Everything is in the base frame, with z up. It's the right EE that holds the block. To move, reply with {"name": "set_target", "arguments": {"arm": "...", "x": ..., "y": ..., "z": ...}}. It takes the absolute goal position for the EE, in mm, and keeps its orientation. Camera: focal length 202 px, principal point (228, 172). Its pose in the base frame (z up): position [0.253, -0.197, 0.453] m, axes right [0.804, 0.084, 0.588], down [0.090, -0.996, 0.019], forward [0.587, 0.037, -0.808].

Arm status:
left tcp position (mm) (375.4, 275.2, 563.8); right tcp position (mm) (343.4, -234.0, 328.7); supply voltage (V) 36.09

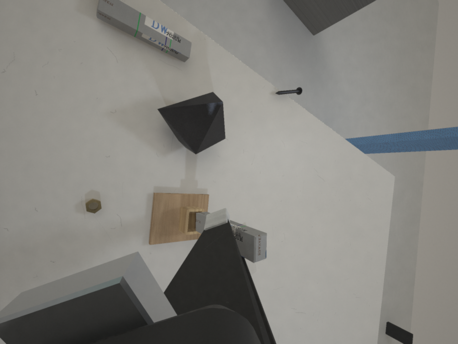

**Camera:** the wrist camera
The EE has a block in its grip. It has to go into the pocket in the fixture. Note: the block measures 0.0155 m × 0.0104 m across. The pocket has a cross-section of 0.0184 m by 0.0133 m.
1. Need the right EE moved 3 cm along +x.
{"name": "set_target", "arguments": {"arm": "right", "x": 373.4, "y": -234.0, "z": 328.7}}
